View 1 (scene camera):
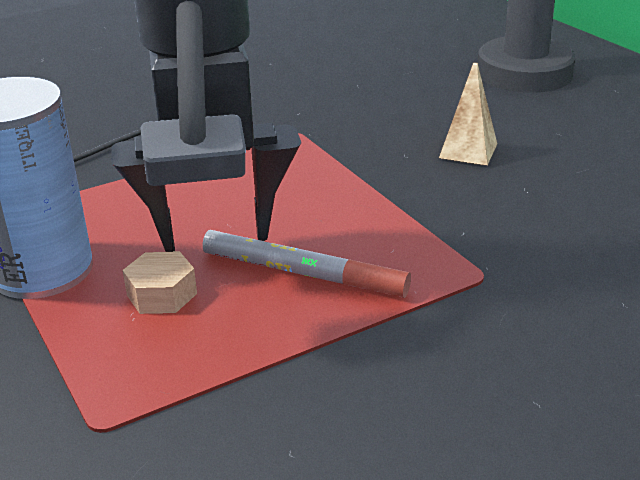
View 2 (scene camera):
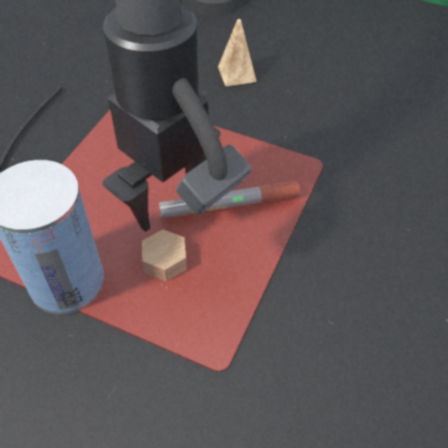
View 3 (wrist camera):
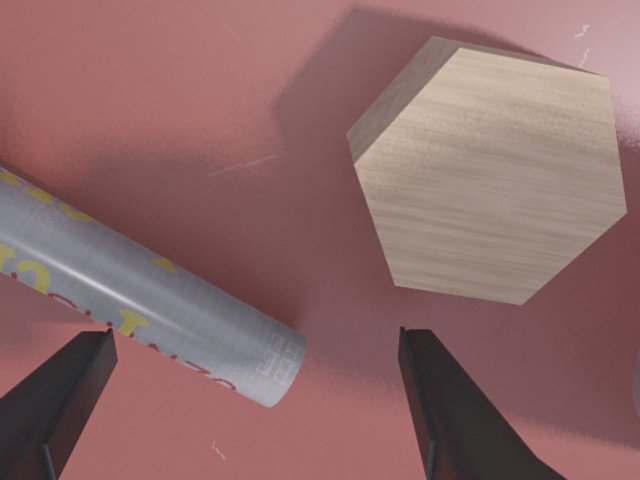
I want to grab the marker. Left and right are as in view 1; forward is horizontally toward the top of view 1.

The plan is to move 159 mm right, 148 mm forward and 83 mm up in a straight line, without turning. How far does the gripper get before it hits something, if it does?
All the way
